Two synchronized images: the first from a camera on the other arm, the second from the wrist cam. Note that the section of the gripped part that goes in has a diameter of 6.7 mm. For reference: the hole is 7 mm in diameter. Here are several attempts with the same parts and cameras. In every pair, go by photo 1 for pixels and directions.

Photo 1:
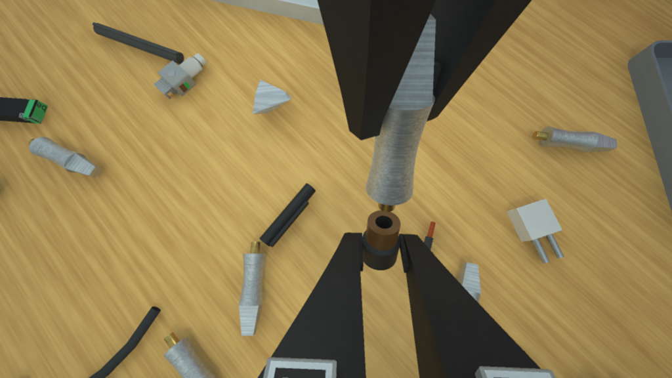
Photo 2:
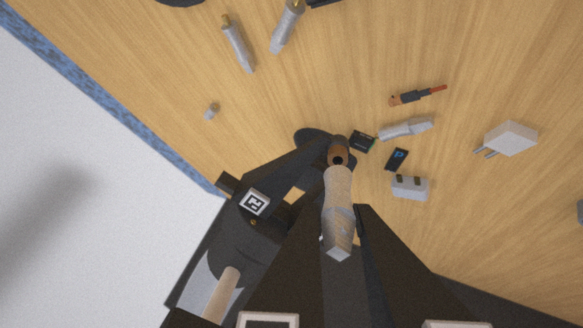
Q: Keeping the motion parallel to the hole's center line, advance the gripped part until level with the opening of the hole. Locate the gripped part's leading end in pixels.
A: (384, 221)

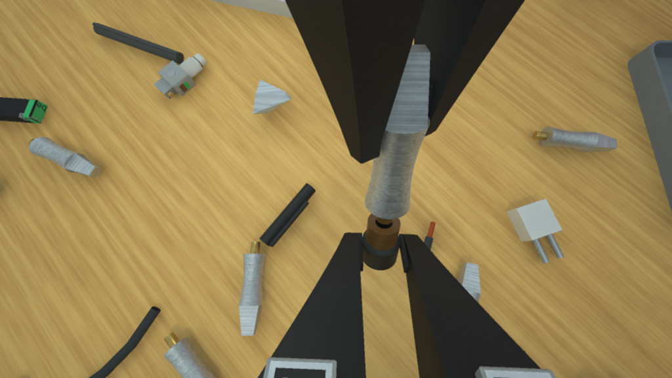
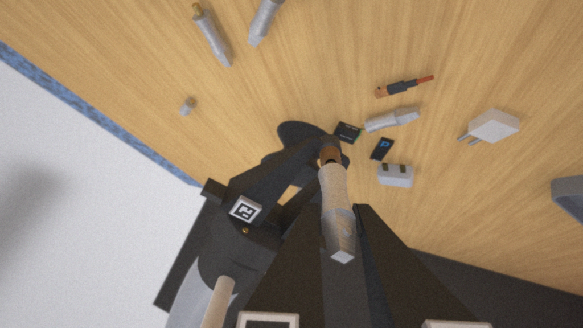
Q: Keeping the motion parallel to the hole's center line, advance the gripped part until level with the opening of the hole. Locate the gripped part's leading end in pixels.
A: (384, 222)

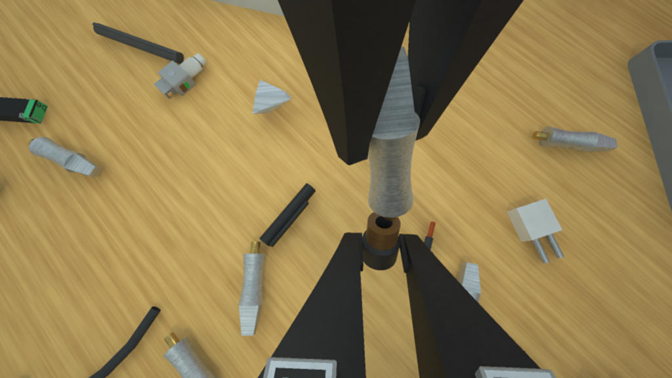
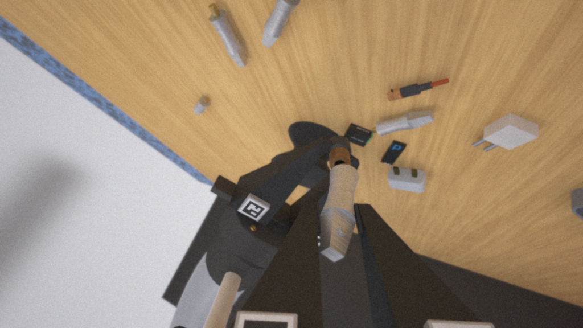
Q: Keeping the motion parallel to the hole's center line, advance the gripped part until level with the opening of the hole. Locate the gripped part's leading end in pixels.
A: (389, 218)

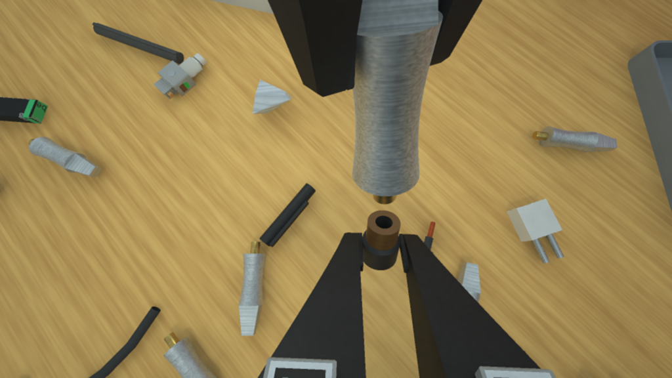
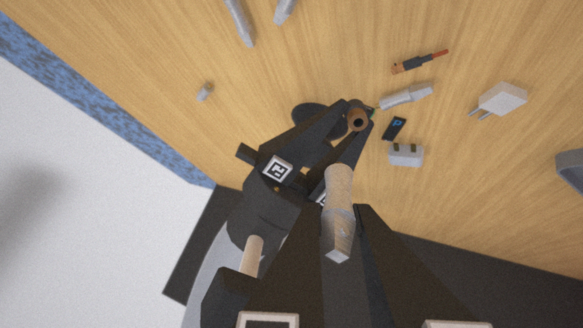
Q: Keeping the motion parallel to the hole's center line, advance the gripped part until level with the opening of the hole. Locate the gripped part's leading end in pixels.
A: (374, 262)

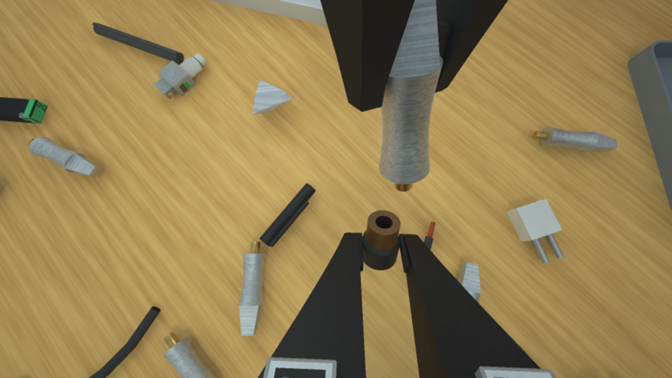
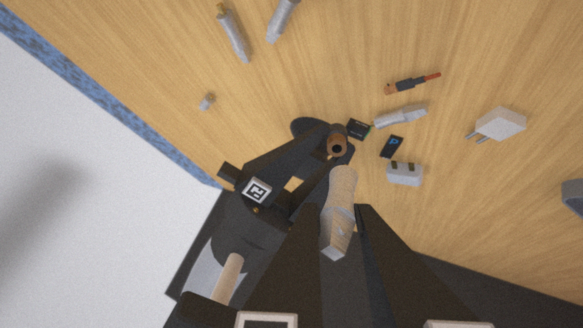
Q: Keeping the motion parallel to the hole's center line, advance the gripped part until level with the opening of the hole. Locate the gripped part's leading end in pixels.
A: (396, 220)
